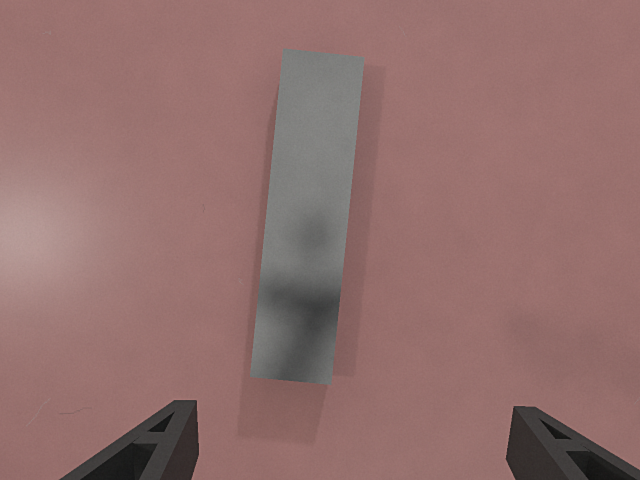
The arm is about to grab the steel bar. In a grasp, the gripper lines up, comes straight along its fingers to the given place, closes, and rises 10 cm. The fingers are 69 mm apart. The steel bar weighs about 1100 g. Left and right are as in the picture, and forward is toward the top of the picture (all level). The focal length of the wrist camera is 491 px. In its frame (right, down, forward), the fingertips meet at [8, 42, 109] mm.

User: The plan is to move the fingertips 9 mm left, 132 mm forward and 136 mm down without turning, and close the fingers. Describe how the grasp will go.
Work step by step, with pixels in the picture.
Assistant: Open fingertips: [244, 54] and [383, 58]
Their height above the table: 35 mm
Way in: clear.
Between the pads: nothing. They close 15 mm short of it.
Answer: The fingers miss it, and close on air.
